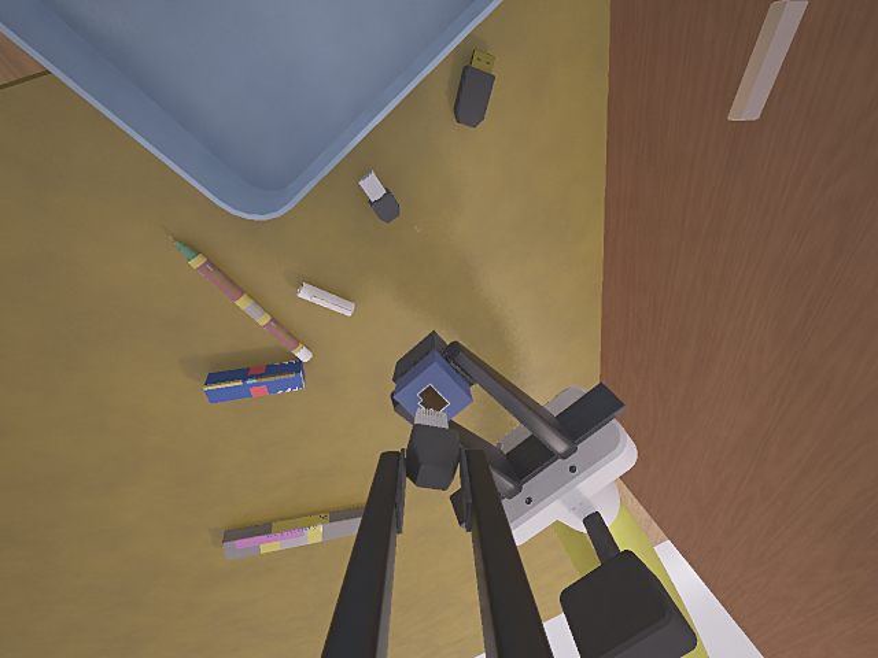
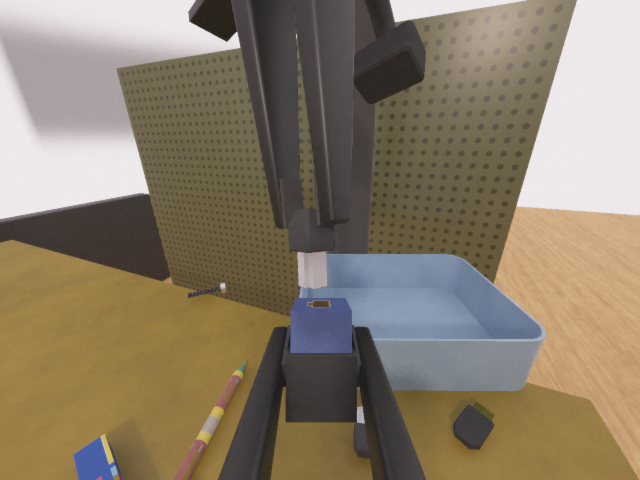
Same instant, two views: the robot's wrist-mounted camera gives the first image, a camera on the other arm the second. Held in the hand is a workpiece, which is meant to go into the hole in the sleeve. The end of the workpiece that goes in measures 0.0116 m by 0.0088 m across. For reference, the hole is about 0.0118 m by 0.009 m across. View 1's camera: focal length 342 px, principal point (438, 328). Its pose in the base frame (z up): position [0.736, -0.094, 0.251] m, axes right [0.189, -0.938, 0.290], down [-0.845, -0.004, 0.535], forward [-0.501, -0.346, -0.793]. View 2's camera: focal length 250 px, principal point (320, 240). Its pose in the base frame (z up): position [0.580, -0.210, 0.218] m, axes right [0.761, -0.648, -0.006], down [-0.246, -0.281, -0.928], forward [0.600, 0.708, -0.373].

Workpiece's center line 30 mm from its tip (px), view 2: (310, 214)
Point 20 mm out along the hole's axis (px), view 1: (434, 424)
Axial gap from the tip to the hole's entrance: 8 mm
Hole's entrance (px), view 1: (433, 399)

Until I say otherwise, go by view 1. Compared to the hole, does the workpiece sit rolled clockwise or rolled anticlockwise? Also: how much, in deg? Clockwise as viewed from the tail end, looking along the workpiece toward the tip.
Anticlockwise, 34.7°
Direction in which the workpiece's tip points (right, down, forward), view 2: [0.03, 1.00, 0.06]

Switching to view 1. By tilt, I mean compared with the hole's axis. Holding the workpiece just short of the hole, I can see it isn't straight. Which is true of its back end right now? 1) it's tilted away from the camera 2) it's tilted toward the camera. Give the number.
1

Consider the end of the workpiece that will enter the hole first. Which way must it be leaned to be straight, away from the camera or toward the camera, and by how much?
Away from the camera, 5.3°
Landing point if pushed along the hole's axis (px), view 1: (429, 406)
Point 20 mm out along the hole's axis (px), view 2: (321, 257)

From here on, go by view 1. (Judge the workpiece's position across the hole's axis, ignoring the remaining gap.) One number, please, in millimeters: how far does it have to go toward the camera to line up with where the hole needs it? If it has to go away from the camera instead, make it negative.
+3 mm
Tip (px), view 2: (312, 285)

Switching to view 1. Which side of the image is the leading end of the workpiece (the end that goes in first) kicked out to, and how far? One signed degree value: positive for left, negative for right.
1.9°
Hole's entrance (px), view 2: (321, 303)
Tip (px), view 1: (429, 416)
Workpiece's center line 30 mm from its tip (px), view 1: (434, 472)
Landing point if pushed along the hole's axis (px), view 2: (312, 304)

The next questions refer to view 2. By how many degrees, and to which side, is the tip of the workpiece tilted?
2.1° to the right

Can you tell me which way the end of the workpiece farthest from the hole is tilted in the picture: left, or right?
Left
